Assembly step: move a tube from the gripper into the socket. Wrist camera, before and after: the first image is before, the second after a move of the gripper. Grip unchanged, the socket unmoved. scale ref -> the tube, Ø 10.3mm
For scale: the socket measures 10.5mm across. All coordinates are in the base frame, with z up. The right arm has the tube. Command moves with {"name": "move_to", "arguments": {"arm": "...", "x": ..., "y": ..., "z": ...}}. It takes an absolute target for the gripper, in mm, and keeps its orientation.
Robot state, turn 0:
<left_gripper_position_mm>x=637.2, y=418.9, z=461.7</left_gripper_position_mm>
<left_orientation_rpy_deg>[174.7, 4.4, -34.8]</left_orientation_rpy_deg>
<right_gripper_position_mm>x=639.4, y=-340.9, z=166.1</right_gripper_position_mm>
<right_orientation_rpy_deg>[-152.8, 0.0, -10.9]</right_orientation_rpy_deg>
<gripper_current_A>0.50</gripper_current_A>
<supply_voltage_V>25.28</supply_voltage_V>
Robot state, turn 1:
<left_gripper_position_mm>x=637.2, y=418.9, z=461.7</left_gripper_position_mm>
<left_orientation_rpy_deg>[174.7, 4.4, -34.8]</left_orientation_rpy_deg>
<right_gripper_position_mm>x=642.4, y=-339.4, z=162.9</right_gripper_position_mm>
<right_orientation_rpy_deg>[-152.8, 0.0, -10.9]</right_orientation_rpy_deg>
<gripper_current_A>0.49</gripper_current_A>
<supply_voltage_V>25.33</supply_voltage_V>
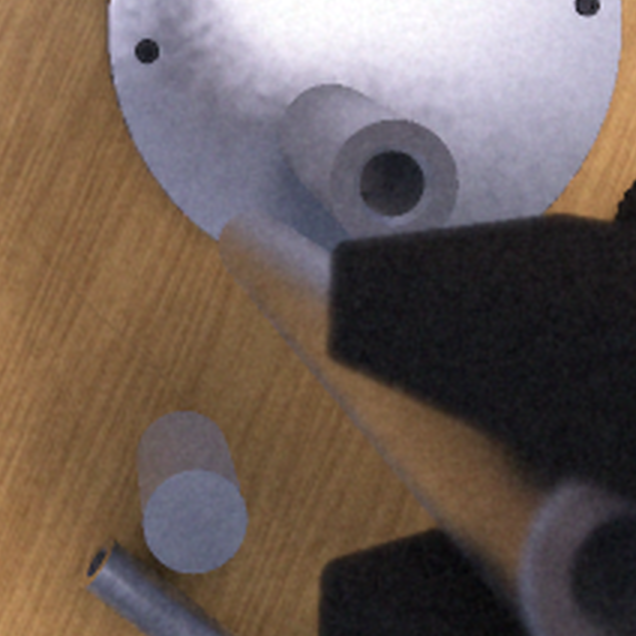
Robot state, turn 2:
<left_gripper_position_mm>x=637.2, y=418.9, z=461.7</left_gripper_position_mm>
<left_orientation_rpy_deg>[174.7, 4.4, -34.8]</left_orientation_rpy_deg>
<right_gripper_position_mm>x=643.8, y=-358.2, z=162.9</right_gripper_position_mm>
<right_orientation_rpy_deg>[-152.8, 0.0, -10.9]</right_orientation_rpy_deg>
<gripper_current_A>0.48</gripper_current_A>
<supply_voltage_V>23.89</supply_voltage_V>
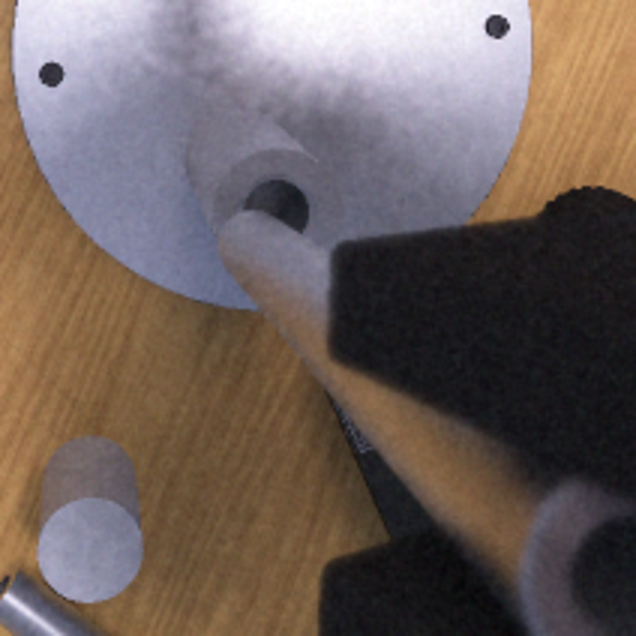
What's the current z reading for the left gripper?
461.7
